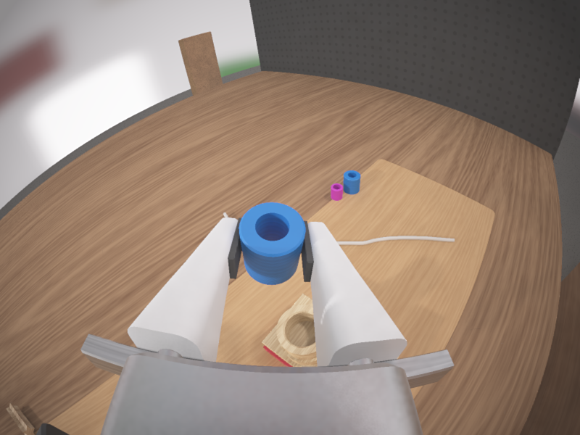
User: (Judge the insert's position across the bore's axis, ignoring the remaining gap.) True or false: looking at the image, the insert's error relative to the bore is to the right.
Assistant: False
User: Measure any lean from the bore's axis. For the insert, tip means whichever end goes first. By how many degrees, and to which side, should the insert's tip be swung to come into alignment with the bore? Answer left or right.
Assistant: 11.1 degrees, right
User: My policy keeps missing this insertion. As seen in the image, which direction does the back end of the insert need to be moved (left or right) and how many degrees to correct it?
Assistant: Left, 11.1 degrees
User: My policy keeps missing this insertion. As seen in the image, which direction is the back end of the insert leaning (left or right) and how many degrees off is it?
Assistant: Right, 11.1 degrees
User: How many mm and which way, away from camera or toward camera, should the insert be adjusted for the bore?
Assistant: 12.3 mm toward the camera.
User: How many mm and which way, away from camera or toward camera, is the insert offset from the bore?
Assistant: 12.3 mm away from the camera.
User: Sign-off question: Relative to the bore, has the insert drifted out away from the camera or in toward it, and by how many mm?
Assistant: Out away from the camera, 12.3 mm
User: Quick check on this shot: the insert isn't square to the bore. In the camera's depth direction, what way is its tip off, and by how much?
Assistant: Away from the camera, 8.5°
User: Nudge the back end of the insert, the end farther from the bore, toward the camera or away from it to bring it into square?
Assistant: Away from it
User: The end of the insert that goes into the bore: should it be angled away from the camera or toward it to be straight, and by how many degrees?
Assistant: Toward the camera, 8.5°
